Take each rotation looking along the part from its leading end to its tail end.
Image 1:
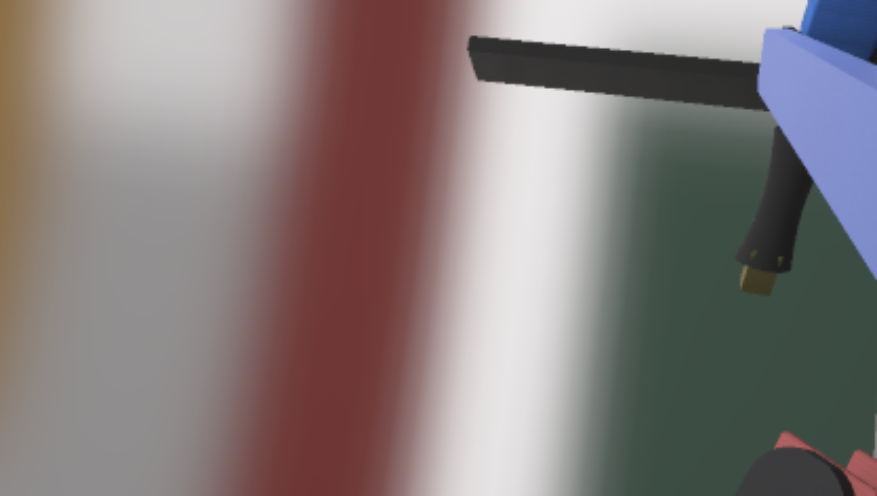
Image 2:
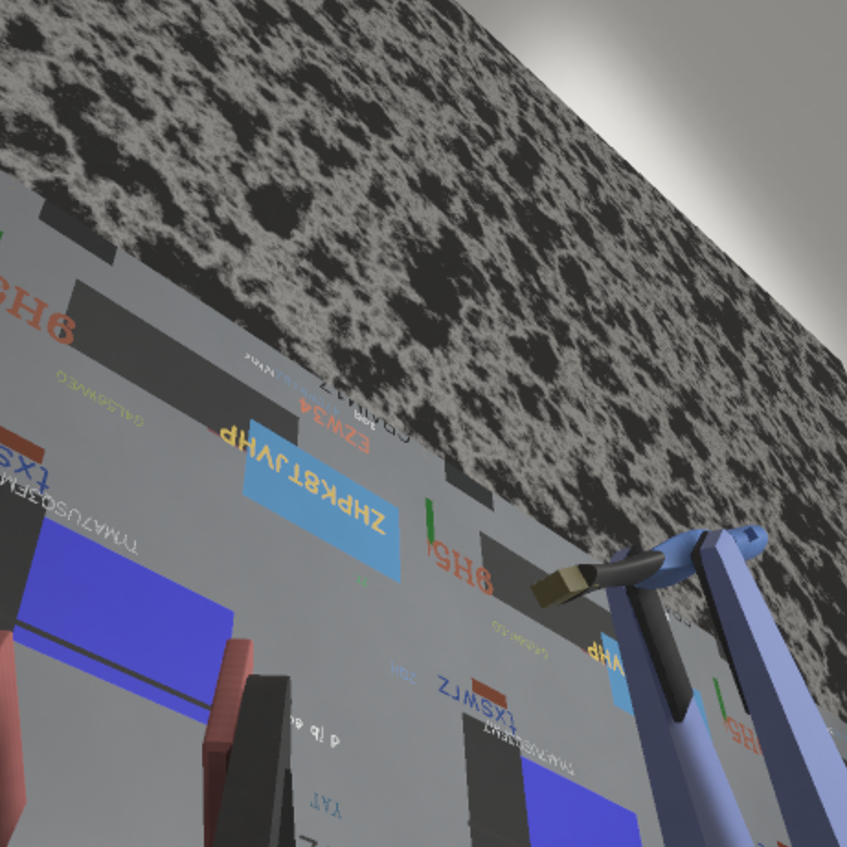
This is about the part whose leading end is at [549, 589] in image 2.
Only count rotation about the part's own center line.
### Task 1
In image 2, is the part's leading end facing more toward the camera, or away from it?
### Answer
Toward
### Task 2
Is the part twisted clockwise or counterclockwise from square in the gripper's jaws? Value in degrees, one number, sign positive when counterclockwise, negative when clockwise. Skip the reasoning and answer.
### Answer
18
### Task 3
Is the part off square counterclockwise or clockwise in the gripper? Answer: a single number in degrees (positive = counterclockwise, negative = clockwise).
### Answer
18
